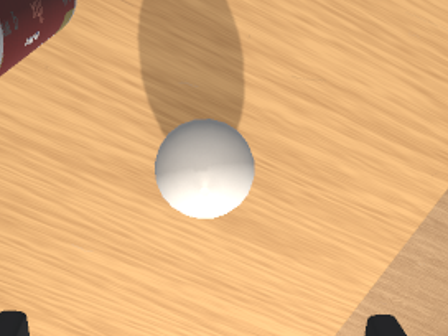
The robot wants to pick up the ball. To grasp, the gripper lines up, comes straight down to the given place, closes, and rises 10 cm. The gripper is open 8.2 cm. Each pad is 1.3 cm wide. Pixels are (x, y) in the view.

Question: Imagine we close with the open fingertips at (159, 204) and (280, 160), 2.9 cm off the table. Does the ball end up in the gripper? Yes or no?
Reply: Yes
